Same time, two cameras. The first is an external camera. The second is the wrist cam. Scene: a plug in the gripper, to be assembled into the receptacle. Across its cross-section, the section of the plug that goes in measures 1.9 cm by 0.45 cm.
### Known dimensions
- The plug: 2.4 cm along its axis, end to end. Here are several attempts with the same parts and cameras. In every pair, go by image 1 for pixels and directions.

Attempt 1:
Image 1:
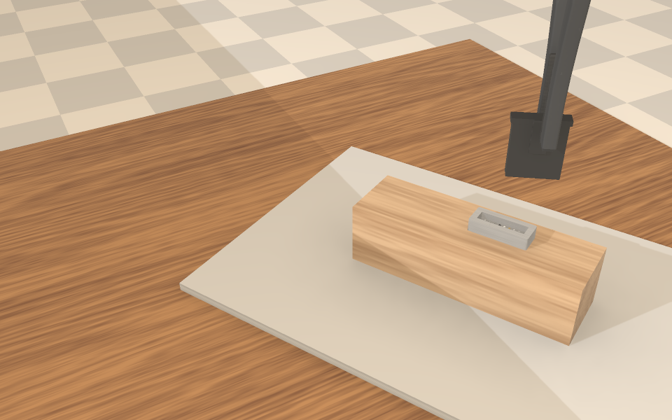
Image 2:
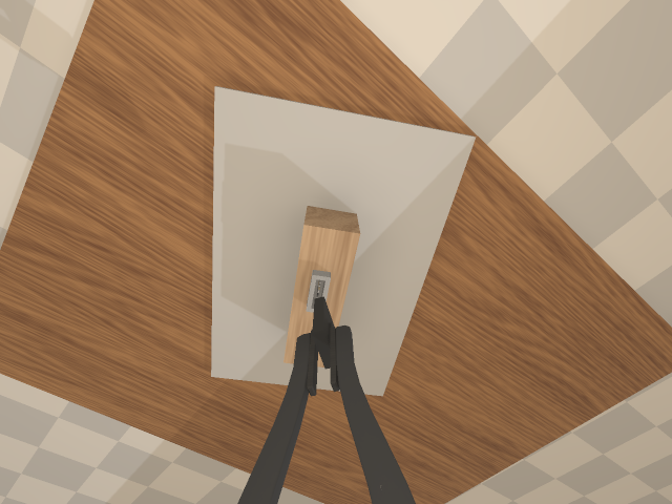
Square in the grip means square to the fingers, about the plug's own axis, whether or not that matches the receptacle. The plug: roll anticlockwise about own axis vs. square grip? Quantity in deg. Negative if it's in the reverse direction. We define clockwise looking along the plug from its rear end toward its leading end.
0
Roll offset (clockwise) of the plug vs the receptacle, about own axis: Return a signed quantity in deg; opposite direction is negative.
-25
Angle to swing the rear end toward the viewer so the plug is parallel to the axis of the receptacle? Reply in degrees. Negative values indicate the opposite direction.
0
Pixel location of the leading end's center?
(531, 175)
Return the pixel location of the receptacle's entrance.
(502, 222)
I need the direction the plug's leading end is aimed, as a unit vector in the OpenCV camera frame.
[0.02, 0.82, 0.58]
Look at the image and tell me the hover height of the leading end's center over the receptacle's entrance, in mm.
26.4

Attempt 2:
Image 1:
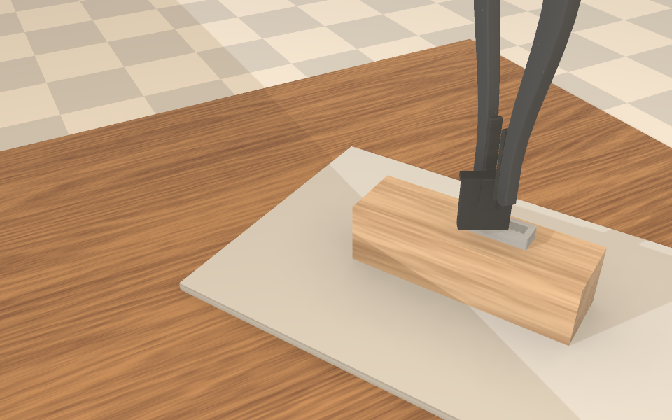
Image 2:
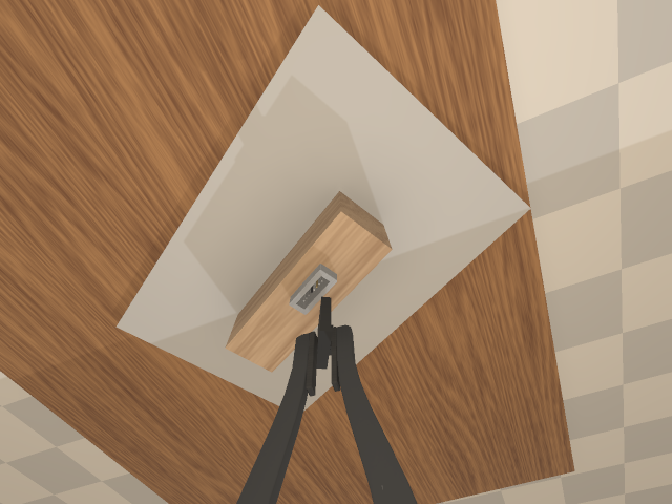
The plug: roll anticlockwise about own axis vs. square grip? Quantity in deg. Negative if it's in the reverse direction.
-21
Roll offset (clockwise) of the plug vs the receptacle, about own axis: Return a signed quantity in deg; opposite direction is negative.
-32
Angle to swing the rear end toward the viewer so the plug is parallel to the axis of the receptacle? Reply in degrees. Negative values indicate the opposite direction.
0
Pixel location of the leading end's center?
(482, 227)
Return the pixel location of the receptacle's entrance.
(502, 222)
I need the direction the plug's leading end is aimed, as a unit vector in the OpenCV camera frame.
[0.02, 0.82, 0.58]
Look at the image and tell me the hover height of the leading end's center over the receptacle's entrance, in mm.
2.5

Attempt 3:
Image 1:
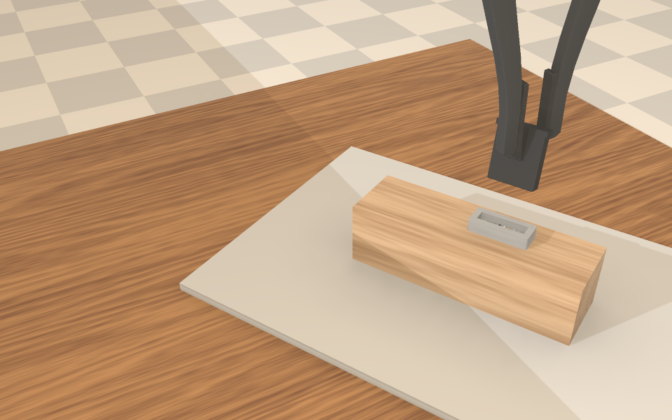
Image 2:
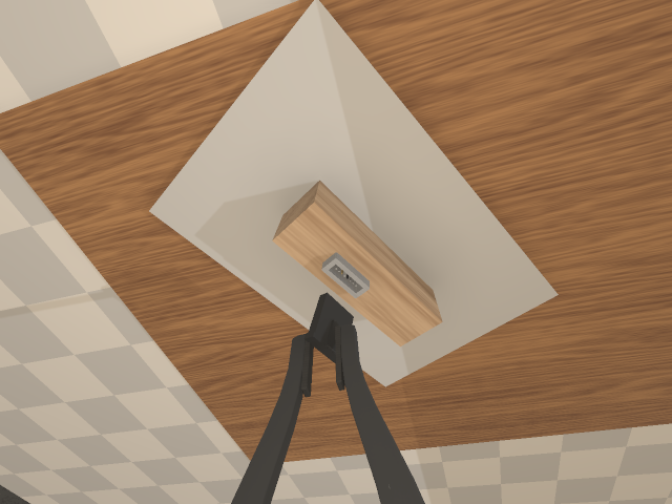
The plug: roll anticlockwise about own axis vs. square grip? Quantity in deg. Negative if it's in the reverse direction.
+26
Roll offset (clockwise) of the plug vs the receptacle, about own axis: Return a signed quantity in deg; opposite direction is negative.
+5
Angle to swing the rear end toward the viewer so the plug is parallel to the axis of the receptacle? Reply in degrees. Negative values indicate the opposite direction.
+14
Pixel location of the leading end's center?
(511, 183)
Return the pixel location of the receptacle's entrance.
(502, 222)
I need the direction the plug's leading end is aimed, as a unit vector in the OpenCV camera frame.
[-0.10, 0.92, 0.39]
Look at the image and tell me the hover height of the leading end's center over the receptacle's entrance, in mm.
15.1

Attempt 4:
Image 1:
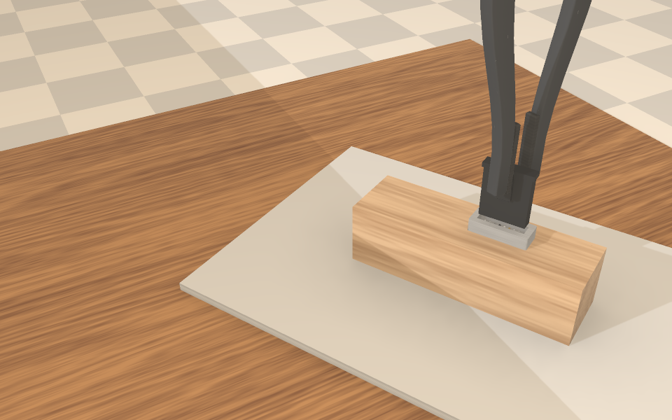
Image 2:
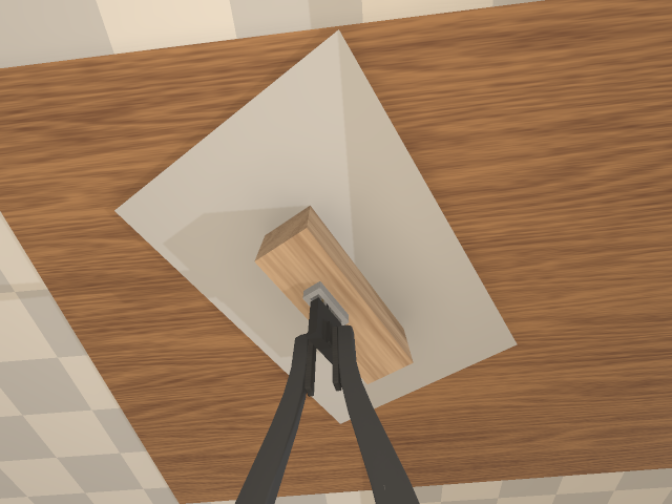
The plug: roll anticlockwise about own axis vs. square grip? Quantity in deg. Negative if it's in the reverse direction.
+19
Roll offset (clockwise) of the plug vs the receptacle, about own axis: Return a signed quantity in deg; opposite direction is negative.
0
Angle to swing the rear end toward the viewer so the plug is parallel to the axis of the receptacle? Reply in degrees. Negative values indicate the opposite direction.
0
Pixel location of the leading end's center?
(503, 218)
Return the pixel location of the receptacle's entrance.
(502, 222)
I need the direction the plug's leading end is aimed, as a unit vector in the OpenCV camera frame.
[0.02, 0.82, 0.57]
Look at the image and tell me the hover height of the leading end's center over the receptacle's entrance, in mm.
2.0
